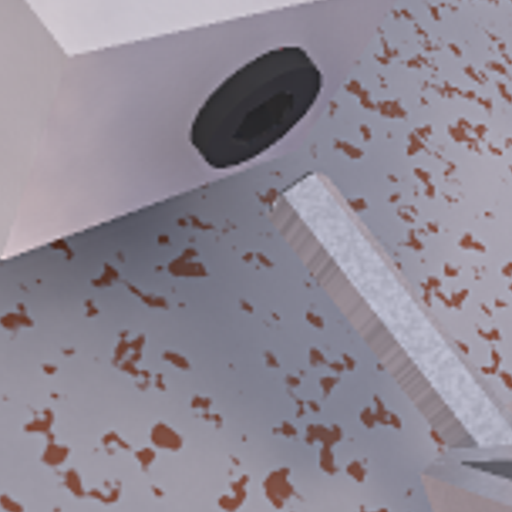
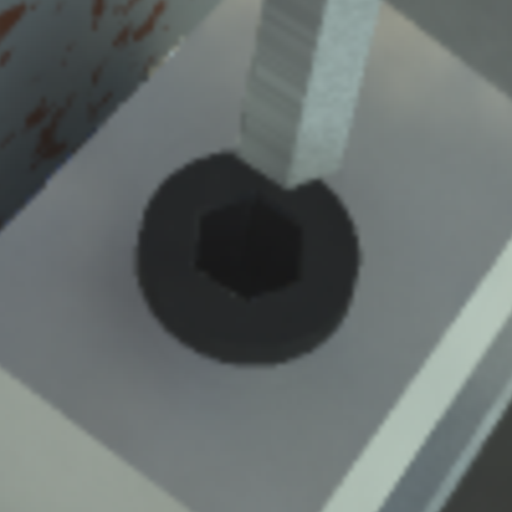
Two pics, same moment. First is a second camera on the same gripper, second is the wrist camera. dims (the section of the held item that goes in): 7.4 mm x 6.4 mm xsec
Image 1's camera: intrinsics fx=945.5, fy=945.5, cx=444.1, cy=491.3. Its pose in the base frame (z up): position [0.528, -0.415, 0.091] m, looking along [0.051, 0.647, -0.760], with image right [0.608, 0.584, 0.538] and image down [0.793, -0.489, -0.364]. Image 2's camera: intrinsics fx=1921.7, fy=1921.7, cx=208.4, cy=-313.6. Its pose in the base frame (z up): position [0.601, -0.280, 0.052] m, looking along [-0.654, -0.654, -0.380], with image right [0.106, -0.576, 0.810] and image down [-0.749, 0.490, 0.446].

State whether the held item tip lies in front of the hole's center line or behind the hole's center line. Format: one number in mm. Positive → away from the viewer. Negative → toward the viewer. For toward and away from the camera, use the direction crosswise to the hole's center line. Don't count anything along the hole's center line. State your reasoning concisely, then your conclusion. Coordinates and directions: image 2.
Image 2: tip at (289, 143), hole at (250, 244)
Image 1: tip at (294, 192), hole at (264, 119)
Let g be the gap along the axis, d the offset away from image 2's camera, and s the offset to the right in image 2
s ≈ 1.1 mm
In image 2 it looks 6.6 mm out along the axis: 0.55 g + 0.83 d - 0.01 s = 6.6
In image 1 it looks 6.8 mm out along the axis: 0.94 g - 0.13 d - 0.32 s = 6.8
Solving: g = 8.0 mm, d = 2.7 mm
Final answer: 2.7
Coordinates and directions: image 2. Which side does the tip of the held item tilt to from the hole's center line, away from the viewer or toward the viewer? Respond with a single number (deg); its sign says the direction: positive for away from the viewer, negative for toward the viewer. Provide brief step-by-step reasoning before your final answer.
Tip at (289, 143)
10 mm back along its center line: (309, 45)
If it were straight, that would be at (311, 44)
The difference has a component of 2.0 px toward the viewer
At about 13.08 px/mm, that's 2.0 / 13.08 = 0.2 mm
Its rear end leans asin(0.2 / 10) = 1° that way, so its tip points away from the viewer
Final answer: 1
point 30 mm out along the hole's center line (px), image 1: (445, 357)
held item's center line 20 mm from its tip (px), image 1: (418, 351)
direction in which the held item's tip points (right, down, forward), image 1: [-0.62, -0.78, -0.06]
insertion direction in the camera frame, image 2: [-0.11, 0.75, 0.65]
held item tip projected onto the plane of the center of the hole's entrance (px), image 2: (273, 214)
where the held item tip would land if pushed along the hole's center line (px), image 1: (244, 126)
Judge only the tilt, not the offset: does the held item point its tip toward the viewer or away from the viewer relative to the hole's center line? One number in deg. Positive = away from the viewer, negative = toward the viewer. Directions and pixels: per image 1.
-1
